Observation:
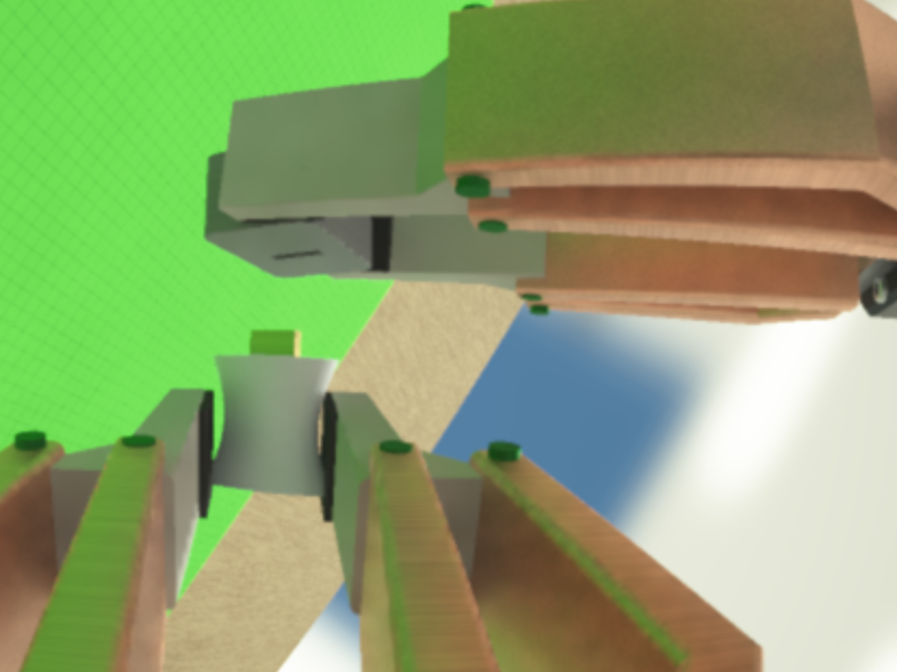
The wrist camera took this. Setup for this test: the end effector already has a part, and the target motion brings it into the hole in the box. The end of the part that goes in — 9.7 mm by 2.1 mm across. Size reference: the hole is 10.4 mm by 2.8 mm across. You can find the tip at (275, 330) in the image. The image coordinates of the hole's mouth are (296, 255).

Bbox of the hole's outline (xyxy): [269, 250, 323, 259]
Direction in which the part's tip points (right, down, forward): [0.06, -1.00, 0.04]
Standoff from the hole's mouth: 15.7 mm
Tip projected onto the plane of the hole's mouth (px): (276, 249)

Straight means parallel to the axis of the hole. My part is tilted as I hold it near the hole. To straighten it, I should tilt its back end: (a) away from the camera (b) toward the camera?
b

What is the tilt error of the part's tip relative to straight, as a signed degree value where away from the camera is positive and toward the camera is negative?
-5°

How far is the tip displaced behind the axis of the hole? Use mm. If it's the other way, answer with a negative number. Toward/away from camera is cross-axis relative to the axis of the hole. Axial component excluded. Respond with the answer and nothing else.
-3.7

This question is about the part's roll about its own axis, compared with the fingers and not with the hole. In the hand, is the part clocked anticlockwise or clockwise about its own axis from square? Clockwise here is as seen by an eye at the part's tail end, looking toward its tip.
Anticlockwise

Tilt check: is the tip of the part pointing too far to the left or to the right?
right

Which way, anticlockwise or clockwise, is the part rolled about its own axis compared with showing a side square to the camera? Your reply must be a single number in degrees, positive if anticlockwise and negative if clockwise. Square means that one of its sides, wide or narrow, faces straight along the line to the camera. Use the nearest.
30
